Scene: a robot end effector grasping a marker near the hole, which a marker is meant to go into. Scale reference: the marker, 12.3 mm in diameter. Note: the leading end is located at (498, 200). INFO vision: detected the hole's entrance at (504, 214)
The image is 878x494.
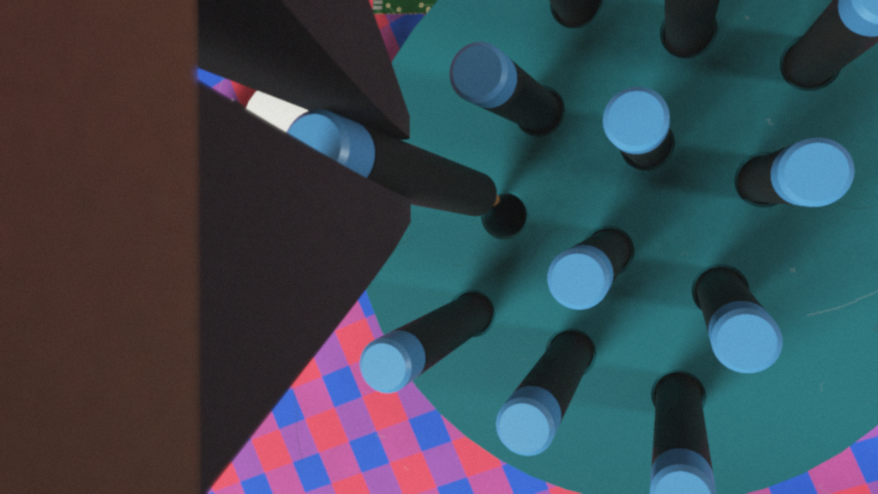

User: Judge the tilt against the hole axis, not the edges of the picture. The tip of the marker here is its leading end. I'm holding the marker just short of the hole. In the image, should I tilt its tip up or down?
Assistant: Up
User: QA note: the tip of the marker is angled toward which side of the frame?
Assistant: Right
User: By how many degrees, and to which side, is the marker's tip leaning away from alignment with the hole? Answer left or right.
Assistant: 2 degrees, right
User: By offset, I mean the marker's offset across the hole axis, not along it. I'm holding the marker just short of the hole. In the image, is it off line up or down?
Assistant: up
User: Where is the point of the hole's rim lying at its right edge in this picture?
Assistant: (526, 215)
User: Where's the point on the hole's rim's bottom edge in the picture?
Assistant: (504, 236)
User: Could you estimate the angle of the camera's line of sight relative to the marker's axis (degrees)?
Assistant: 16°
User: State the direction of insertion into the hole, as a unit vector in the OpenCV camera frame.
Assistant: [0.31, -0.07, 0.95]
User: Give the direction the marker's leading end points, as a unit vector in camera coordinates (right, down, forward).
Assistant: [0.35, 0.02, 0.94]
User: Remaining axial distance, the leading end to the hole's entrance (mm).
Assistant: Can't tell exactly when looking along the axis: roughly 0 to 10 mm. A side view would settle it.
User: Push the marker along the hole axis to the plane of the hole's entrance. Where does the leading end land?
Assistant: (498, 200)
